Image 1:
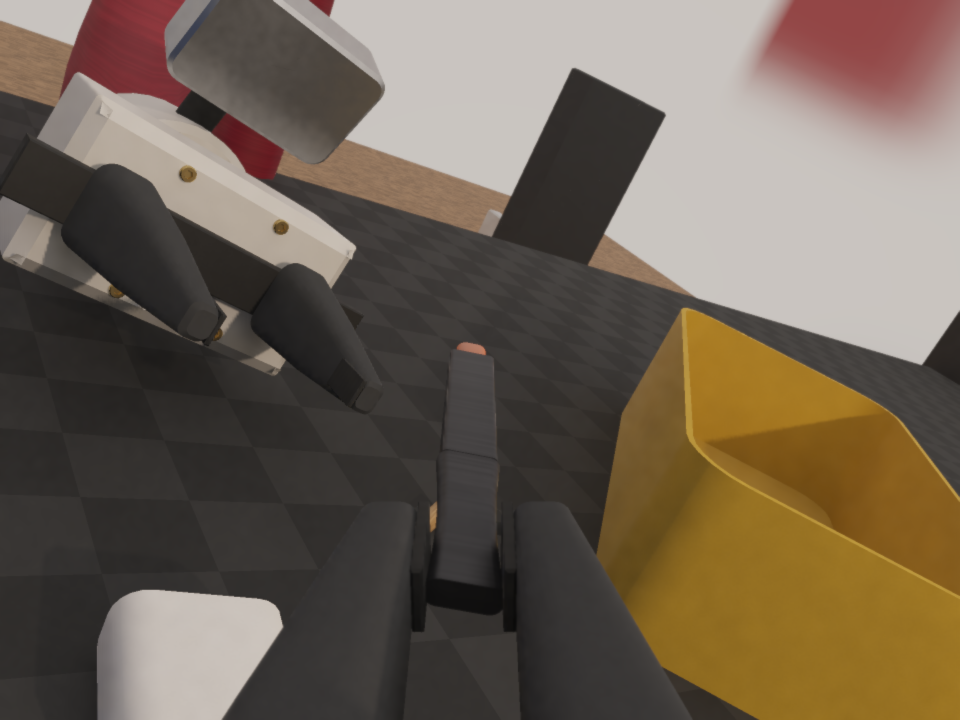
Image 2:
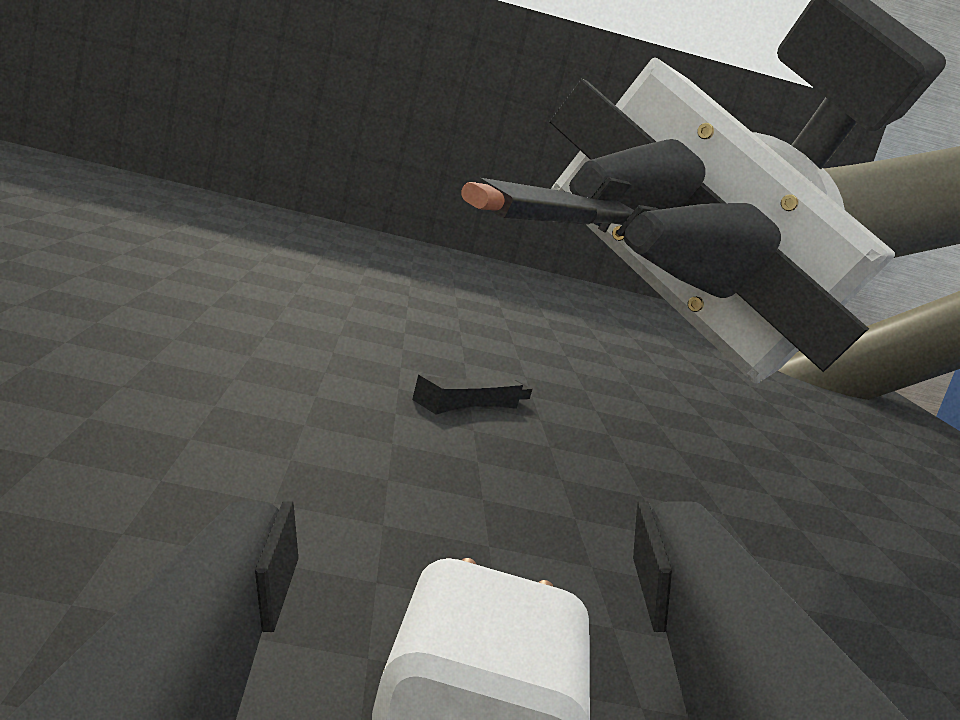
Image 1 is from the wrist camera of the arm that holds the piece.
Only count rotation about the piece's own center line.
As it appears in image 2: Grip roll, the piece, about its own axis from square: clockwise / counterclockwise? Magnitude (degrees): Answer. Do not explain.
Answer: counterclockwise, 12 deg
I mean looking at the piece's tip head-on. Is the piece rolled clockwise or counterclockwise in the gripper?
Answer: counterclockwise
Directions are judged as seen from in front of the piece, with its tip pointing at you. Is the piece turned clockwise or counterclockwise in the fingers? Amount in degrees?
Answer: counterclockwise, 12 deg
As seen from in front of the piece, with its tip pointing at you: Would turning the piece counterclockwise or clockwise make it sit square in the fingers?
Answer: clockwise
